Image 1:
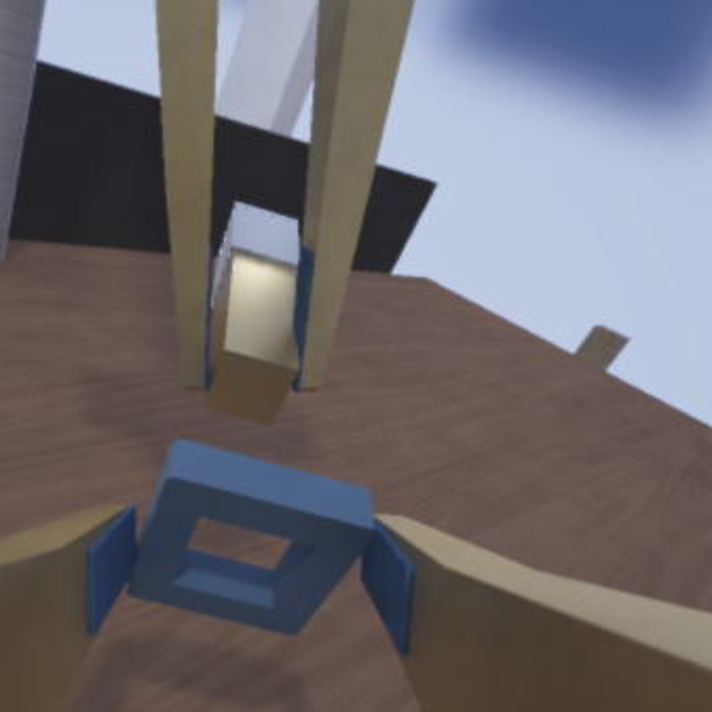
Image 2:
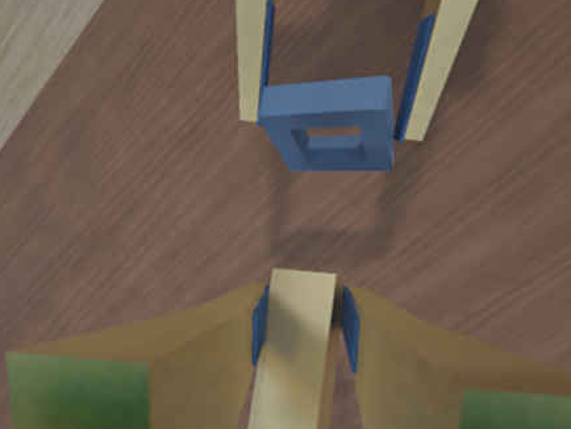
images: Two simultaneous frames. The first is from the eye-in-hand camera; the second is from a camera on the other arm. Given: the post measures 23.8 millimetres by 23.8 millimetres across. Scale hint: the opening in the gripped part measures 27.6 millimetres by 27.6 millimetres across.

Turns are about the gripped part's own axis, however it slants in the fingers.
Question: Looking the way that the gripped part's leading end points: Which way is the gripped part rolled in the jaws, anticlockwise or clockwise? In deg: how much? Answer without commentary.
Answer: clockwise, 18.0°

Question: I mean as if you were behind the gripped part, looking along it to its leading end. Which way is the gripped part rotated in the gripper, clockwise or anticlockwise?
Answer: clockwise

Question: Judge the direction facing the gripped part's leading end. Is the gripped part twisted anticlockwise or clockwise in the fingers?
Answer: anticlockwise

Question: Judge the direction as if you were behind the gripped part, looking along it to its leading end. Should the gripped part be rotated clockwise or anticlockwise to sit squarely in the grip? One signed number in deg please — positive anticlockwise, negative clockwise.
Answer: 18.0
